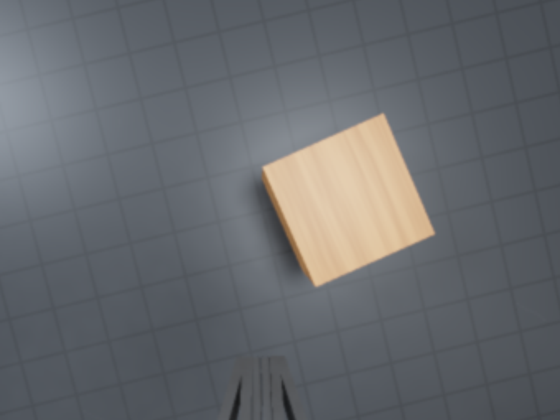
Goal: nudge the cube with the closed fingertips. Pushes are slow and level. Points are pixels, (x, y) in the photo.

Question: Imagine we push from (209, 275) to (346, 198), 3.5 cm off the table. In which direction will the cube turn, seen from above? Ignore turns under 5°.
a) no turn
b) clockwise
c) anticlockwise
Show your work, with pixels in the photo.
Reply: In the photo, it goes mostly right.
The center of mass is at (337, 202).
The push's line passes through the center of mass.
Pushing right, through the center of mass, slides it with almost no turn.
Answer: a
